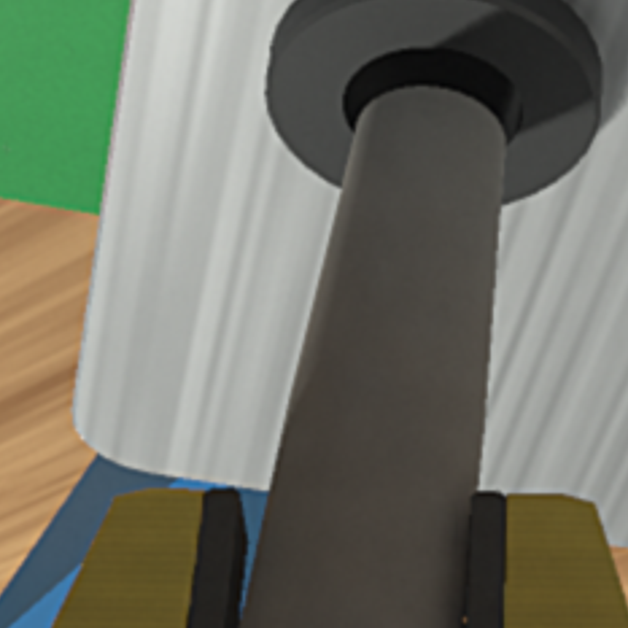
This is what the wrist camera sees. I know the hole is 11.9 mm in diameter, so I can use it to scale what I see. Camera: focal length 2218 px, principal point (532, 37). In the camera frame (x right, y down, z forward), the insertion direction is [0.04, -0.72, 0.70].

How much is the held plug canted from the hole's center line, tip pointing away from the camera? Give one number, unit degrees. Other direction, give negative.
1
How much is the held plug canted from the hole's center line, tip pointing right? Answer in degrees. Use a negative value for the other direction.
3
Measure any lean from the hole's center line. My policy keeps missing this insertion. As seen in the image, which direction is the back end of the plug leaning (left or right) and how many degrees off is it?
Left, 3 degrees
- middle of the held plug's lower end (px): (431, 138)
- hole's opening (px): (432, 109)
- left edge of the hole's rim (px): (342, 101)
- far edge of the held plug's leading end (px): (426, 187)
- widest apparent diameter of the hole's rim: 181 px
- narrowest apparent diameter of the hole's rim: 121 px
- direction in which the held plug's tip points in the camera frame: [0.08, -0.70, 0.71]
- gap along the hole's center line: 2 mm
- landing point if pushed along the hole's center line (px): (433, 111)
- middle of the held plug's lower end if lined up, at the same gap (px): (430, 136)
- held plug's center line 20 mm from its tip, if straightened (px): (407, 395)
